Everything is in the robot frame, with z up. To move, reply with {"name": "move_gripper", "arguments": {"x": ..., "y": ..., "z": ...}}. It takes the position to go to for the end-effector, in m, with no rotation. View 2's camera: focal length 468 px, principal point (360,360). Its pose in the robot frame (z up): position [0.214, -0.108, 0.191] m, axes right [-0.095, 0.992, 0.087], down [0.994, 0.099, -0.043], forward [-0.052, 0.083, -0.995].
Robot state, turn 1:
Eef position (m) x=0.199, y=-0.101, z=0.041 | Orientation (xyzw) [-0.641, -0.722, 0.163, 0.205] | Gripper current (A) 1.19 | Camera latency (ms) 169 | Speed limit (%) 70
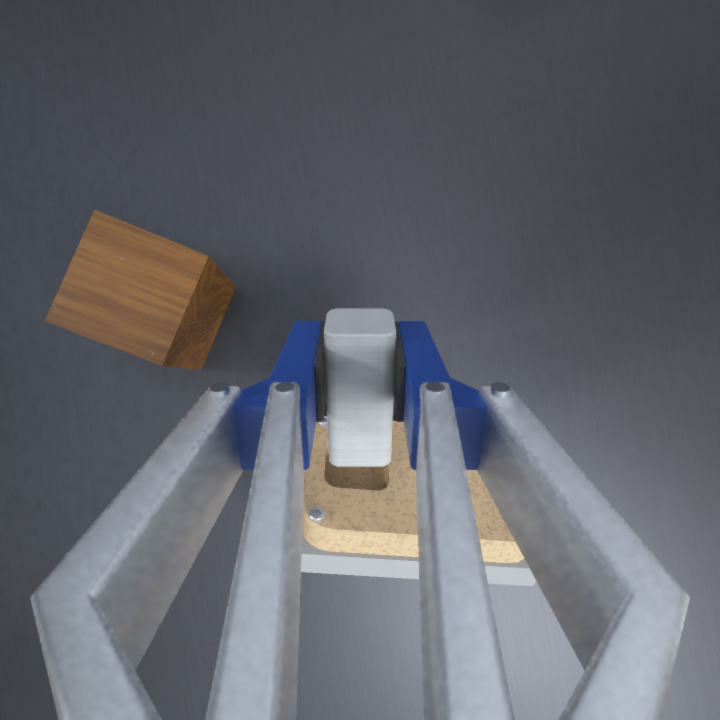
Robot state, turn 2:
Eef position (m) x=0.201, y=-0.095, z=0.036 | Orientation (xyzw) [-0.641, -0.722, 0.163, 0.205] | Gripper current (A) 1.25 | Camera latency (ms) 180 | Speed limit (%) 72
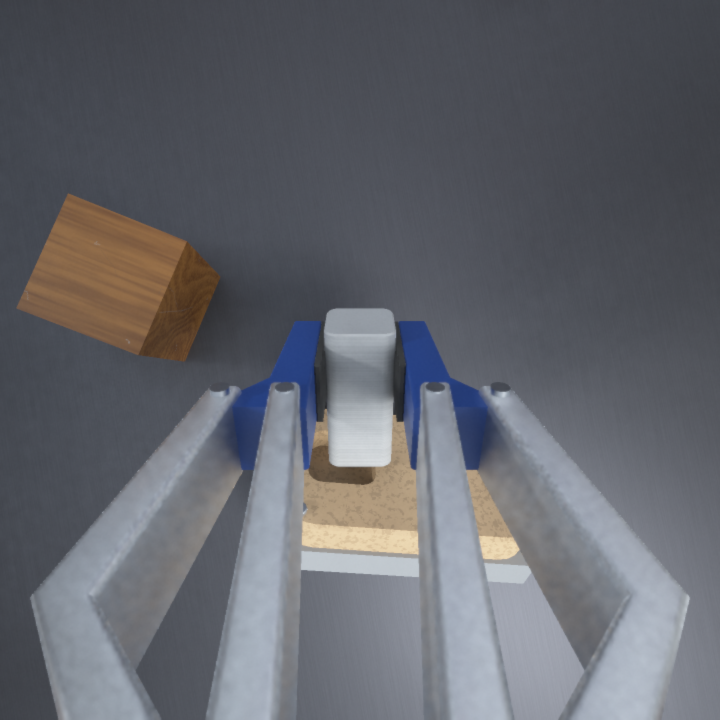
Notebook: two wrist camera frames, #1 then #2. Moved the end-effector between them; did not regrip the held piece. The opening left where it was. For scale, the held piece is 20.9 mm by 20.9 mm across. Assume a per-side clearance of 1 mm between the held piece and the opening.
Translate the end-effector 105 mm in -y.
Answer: {"name": "move_gripper", "arguments": {"x": 0.201, "y": -0.200, "z": 0.036}}
